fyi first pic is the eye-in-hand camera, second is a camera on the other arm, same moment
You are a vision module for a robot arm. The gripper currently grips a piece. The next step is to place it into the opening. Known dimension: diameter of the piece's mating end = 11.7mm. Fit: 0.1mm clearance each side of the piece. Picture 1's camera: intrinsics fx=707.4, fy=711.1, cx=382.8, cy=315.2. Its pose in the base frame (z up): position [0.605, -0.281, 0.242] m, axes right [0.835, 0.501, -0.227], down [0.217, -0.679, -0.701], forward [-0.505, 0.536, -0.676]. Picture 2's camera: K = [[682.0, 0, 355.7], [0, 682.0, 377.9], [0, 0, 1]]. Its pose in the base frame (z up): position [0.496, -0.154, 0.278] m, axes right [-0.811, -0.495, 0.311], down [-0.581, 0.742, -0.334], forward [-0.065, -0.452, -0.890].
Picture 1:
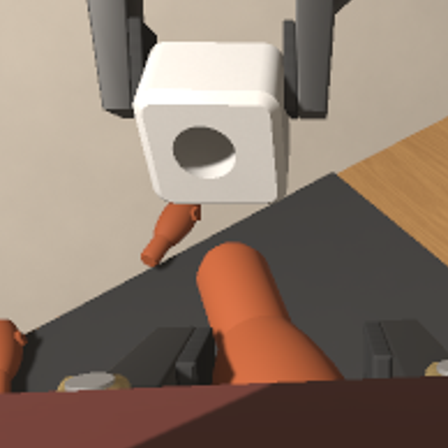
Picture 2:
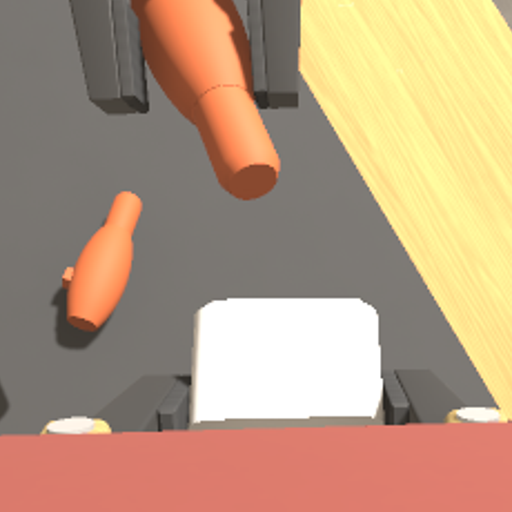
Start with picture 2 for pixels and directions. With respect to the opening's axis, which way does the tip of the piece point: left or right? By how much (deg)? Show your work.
Tip at (253, 182)
30 mm back along its center line: (205, 68)
If it were straight, that would be at (255, 62)
The difference has a component of 50.4 px left
At about 5.17 px/mm, that's 50.4 / 5.17 = 9.7 mm
Its tail end leans asin(9.7 / 30) = 19° that way, so its tip points right
So: right, 19 degrees
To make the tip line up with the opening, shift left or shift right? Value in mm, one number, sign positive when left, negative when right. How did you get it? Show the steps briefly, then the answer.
Tip at (253, 182), opening at (298, 332)
Gap along the axis ≈ 30.7 mm
Pushed straight in, it lands at (250, 333)
Its miss has a component of 47.9 px left
Scale that way ≈ 6.26 px/mm
Offset = 47.9 / 6.26 = 7.7 mm
So: -7.7
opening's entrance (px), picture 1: (204, 153)
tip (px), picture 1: (229, 263)
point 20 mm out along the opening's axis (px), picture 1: (190, 221)
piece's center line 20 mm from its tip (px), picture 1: (261, 353)
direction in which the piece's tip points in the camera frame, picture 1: [-0.37, -0.70, 0.61]
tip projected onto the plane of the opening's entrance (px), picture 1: (244, 152)
